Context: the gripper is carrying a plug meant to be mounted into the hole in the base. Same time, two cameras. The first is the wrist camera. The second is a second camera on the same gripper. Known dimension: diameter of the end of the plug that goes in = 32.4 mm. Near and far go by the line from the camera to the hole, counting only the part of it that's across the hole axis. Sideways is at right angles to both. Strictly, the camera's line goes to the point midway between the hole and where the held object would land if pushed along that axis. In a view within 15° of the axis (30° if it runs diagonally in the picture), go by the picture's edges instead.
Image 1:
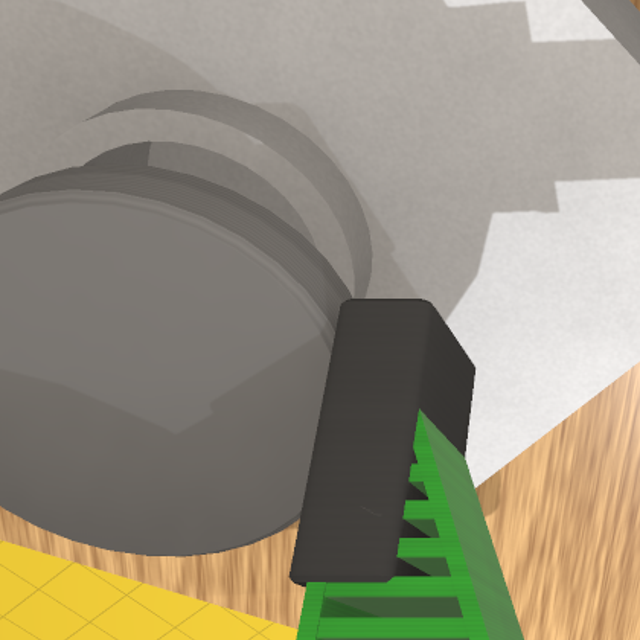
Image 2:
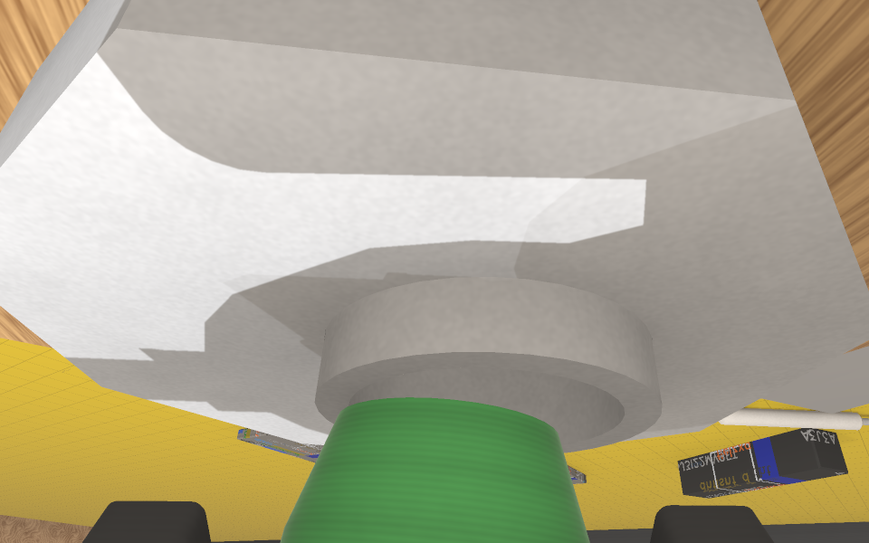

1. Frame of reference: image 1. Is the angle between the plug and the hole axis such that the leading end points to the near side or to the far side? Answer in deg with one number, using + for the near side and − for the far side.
-3

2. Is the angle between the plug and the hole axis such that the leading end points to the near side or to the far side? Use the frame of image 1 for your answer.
Far side

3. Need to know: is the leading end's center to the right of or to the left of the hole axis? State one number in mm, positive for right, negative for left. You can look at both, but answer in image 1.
4.8

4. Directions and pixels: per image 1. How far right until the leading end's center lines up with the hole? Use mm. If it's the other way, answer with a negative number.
-4.8

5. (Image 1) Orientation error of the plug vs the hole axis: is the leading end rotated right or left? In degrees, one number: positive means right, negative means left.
-1
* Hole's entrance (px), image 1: (190, 263)
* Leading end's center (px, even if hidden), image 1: (221, 289)
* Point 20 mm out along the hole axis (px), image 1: (108, 343)
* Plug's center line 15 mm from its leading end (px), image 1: (171, 347)
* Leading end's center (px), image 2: (447, 431)
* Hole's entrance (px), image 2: (483, 417)
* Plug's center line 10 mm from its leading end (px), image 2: (439, 524)
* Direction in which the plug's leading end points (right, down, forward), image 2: [0.09, -0.87, 0.49]
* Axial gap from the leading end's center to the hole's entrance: 2.6 mm
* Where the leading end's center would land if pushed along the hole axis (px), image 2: (447, 409)
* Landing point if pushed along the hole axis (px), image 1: (230, 279)

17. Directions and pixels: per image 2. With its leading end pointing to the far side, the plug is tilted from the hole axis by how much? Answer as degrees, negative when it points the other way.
-1
